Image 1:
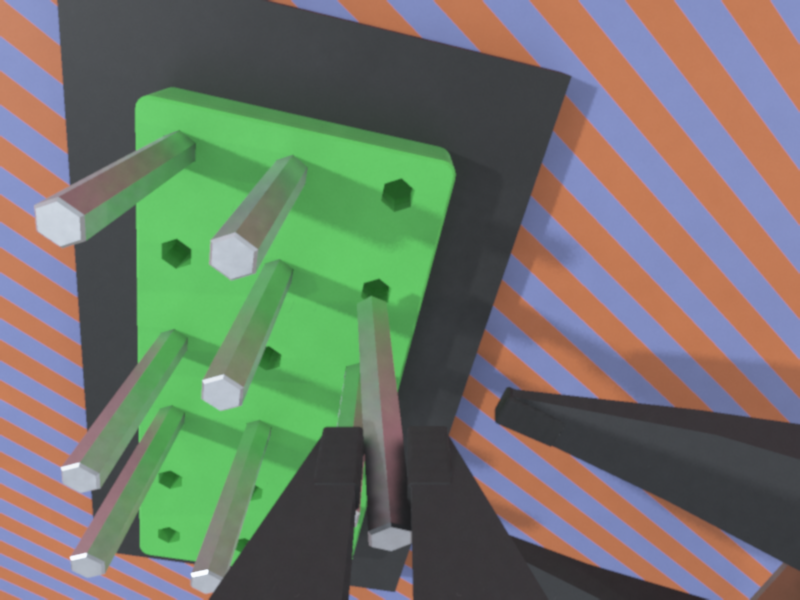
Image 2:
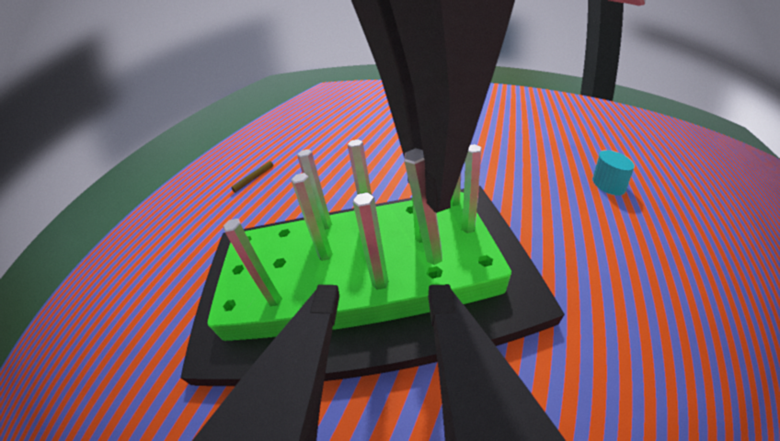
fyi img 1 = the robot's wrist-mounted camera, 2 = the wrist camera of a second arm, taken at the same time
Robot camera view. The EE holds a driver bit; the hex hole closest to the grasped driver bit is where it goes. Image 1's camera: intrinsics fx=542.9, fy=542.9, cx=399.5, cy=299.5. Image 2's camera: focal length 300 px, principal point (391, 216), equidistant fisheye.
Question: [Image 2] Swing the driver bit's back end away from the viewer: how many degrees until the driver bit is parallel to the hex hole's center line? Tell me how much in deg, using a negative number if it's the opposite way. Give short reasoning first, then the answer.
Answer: Tip at (434, 258)
50 mm back along its center line: (422, 191)
If it were straight, that would be at (434, 179)
The difference has a component of 10.3 px toward the viewer
At about 1.3 px/mm, that's 10.3 / 1.3 = 7.9 mm
Its back end leans asin(7.9 / 50) = 9° that way, so its tip points away from the viewer
Final answer: 9
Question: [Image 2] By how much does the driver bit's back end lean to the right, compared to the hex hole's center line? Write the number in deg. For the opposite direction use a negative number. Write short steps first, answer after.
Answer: Tip at (434, 258)
50 mm back along its center line: (422, 191)
If it were straight, that would be at (434, 179)
The difference has a component of 11.6 px to the left
At about 2.37 px/mm, that's 11.6 / 2.37 = 4.9 mm
Its back end leans asin(4.9 / 50) = 6° that way, so its tip points to the right
Final answer: -6
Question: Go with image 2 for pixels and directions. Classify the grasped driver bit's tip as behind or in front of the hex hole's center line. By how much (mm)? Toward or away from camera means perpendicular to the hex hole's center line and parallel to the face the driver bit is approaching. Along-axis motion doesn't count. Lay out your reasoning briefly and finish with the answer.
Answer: Image 2: tip at (434, 258), hex hole at (434, 272)
Image 1: tip at (371, 308), hex hole at (376, 292)
Let g be the gap along the axis, d the offset away from image 2's camera, and s the offset to the right in image 2
s ≈ 0.1 mm
In image 2 it looks 7.5 mm out along the axis: 0.64 g + 0.77 d = 7.5
In image 1 it looks -0.8 mm across the axis (right is positive): -0.93 d + 0.37 s = -0.8
Solving: g = 10.6 mm, d = 0.9 mm
Final answer: Behind, 0.9 mm
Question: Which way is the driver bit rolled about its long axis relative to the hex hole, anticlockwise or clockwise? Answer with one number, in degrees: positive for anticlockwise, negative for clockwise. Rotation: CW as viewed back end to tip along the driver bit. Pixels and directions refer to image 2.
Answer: 13
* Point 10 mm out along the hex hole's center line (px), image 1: (374, 308)
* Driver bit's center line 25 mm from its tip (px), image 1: (377, 370)
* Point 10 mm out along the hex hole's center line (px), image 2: (434, 260)
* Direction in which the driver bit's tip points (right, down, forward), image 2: [0.21, 0.66, 0.72]
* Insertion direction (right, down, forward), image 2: [0.10, 0.77, 0.63]
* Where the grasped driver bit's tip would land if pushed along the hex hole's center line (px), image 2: (434, 271)
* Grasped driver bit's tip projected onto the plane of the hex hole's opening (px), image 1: (373, 291)
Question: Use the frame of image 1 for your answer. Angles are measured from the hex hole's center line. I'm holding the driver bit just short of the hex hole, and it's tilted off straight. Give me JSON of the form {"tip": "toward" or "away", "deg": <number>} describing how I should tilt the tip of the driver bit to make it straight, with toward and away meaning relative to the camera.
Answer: {"tip": "away", "deg": 9}
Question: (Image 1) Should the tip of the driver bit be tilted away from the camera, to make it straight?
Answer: Yes
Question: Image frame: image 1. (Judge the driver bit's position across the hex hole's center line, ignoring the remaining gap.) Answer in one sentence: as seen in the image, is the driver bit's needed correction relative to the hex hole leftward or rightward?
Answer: Its needed correction is rightward.
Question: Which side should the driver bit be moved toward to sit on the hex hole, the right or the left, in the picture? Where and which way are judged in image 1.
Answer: right
